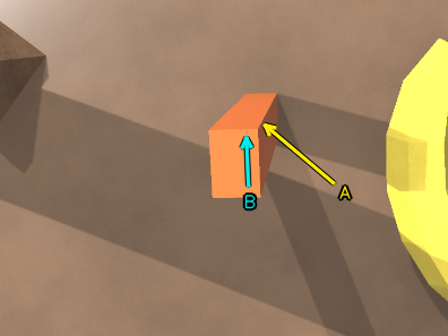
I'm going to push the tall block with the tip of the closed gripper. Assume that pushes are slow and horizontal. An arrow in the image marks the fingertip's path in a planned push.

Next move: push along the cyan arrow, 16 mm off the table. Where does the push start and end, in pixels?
From [248, 185] to [246, 138]

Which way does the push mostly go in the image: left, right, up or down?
up

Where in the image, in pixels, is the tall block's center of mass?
[251, 134]

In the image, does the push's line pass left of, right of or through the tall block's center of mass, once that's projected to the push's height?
Left of it

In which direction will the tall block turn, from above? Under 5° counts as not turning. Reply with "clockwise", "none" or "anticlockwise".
clockwise
